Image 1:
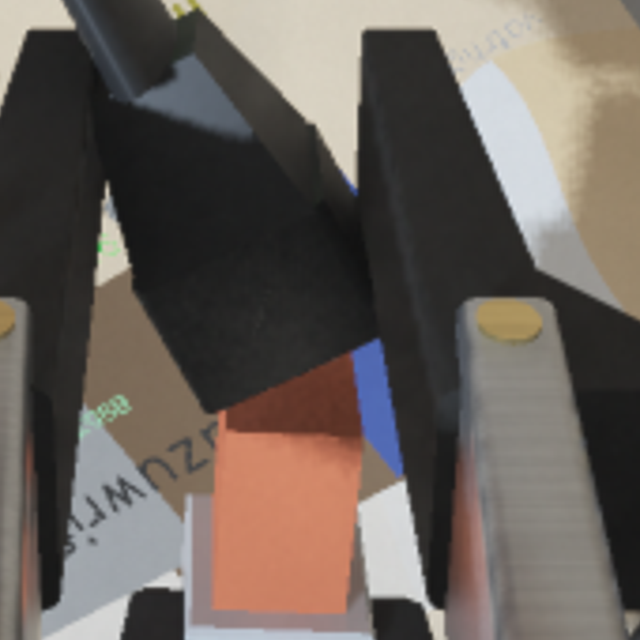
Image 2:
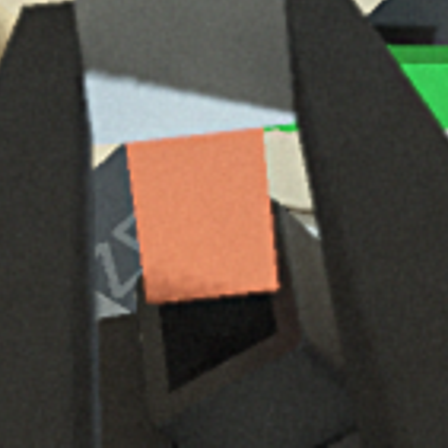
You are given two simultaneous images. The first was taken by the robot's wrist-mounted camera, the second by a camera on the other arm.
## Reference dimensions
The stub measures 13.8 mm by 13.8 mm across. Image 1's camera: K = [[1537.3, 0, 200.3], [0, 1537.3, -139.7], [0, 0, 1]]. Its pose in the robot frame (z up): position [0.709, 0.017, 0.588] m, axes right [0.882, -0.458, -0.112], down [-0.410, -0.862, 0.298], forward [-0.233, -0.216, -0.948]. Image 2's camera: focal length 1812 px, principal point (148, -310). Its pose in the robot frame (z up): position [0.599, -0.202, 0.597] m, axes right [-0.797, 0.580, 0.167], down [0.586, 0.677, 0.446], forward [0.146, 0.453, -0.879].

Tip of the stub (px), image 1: (291, 387)
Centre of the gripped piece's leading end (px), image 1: (296, 322)
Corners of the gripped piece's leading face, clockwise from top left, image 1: (209, 313), (378, 233), (396, 333), (204, 421)
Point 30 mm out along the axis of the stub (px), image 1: (313, 133)
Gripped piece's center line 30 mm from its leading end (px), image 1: (154, 74)
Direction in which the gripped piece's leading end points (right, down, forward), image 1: [0.47, 0.86, 0.18]
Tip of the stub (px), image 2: (207, 249)
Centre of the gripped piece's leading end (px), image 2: (214, 308)
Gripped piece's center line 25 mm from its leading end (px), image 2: (337, 413)
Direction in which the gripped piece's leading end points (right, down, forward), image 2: [-0.59, -0.65, -0.48]
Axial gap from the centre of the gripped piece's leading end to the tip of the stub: 8.2 mm
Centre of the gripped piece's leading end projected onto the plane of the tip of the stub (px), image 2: (208, 250)
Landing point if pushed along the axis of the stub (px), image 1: (290, 388)

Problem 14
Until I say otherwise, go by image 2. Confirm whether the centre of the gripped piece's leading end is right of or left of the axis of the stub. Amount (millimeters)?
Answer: Right, 0.1 mm

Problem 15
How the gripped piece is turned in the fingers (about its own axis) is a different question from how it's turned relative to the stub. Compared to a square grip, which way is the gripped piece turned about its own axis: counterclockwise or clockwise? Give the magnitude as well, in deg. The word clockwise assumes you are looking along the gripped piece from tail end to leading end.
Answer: Clockwise, 2 degrees

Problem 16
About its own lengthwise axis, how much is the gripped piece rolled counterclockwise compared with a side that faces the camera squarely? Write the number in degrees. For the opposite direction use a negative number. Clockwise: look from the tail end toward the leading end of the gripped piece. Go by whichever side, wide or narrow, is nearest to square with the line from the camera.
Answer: 32

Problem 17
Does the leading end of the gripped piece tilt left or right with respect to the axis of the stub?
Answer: Left

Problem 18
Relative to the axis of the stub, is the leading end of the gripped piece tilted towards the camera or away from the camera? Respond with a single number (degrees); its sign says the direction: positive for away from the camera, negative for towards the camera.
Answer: -9

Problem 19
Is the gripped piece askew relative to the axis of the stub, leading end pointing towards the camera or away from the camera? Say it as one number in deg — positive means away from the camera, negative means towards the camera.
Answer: -9
